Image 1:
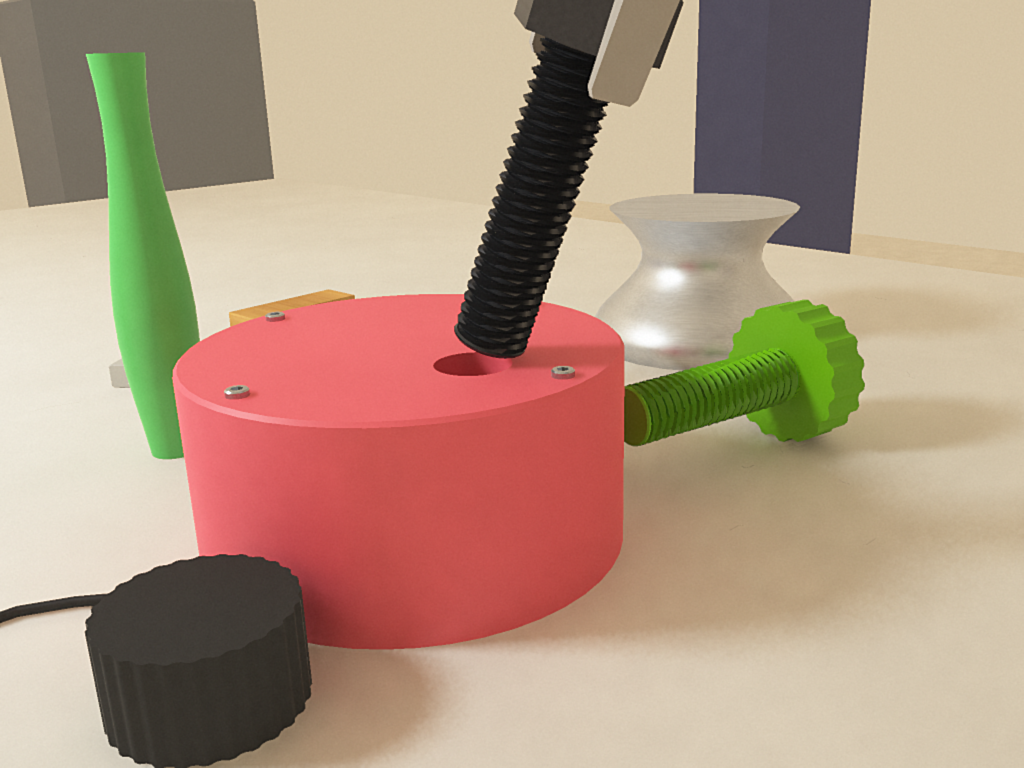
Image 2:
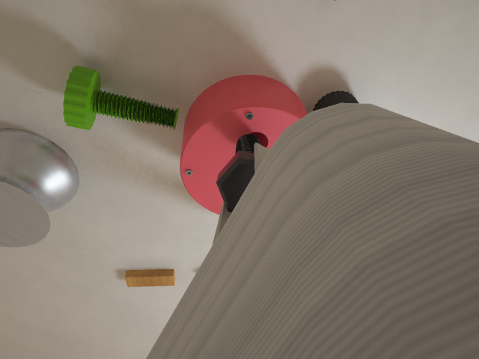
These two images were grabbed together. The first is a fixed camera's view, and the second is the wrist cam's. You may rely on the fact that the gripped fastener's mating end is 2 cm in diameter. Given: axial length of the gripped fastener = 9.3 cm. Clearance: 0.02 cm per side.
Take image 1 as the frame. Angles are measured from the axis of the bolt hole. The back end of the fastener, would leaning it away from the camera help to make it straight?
Yes
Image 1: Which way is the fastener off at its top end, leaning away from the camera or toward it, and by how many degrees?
Toward the camera, 10°
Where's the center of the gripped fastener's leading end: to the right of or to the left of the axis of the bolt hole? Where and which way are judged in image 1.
Right
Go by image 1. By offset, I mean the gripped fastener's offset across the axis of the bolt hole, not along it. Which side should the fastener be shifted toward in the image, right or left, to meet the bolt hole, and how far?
Left, 4.5 mm
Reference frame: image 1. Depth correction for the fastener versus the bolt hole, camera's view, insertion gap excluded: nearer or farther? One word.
nearer
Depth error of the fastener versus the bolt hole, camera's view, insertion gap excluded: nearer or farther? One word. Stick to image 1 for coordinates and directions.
farther
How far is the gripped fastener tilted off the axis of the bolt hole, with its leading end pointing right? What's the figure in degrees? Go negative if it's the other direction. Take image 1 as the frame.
-18
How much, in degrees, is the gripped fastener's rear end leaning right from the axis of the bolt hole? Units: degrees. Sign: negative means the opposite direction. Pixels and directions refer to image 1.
18
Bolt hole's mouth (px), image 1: (472, 363)
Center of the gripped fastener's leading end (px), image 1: (489, 340)
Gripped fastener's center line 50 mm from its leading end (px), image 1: (548, 156)
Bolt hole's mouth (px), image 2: (255, 143)
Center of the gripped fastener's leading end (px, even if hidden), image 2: (248, 146)
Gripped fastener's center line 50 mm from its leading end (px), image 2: (249, 165)
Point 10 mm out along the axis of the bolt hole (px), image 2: (256, 150)
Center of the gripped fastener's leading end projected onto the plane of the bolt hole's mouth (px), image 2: (248, 142)
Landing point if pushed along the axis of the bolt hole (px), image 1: (490, 358)
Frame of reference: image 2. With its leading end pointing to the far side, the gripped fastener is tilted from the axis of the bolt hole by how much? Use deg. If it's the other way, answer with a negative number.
21
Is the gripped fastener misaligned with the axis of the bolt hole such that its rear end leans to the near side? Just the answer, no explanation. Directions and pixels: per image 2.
Yes
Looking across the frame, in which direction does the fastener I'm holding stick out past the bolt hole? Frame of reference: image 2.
To the left.
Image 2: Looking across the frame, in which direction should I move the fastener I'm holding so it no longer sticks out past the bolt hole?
To the right.
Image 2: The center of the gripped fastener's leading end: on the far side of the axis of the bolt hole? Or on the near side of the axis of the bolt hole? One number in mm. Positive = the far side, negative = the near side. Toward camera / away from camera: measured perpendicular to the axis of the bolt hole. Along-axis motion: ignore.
-1.7
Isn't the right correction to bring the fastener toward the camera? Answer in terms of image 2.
No
